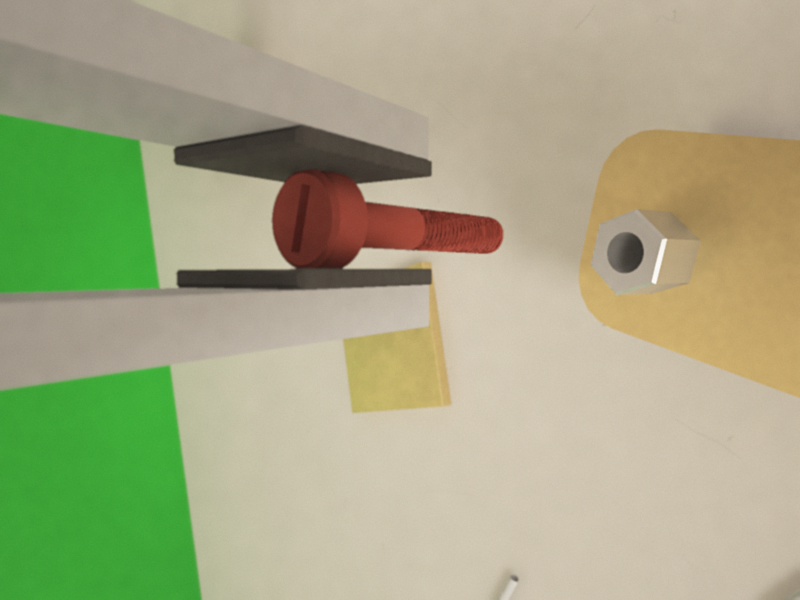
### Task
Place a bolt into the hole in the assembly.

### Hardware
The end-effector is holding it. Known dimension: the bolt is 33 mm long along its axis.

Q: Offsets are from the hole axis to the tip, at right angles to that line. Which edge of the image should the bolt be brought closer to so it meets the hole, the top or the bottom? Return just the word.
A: bottom

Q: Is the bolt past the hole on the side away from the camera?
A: Yes

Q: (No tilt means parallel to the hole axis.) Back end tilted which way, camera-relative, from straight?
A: Toward the camera.

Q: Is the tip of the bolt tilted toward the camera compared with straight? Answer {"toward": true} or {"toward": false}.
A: {"toward": false}

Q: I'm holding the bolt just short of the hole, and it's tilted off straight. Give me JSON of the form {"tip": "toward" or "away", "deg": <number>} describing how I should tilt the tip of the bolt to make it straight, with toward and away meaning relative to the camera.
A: {"tip": "toward", "deg": 13}
